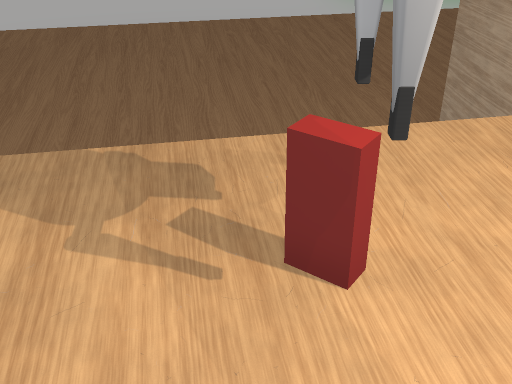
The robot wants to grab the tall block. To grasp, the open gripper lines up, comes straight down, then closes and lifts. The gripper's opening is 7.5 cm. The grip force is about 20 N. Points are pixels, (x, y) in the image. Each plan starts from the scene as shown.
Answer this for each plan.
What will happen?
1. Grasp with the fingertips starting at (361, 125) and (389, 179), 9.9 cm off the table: It slips out as the fingers close.
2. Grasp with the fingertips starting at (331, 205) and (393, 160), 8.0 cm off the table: It's held firmly, and lifts cleanly.
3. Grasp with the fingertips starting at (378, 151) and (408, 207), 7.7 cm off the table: The fingers miss it, and close on air.
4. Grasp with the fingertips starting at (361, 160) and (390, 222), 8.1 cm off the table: A finger catches its edge, and pushes it aside.
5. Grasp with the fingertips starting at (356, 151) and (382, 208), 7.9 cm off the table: It slips out as the fingers close.
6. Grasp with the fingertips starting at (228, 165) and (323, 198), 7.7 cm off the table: The fingers miss it, and close on air.
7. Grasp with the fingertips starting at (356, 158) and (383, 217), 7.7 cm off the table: It slips out as the fingers close.
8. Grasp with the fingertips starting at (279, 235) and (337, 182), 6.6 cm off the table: A finger hits the tall block on the way in.
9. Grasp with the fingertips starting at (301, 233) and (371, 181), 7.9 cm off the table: A finger hits the tall block on the way in.
